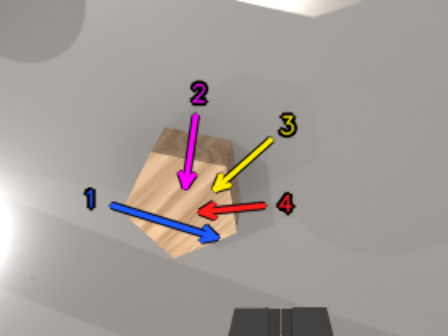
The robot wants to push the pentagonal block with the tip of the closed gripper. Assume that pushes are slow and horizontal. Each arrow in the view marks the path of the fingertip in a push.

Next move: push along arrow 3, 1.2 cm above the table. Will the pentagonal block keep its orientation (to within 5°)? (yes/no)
no
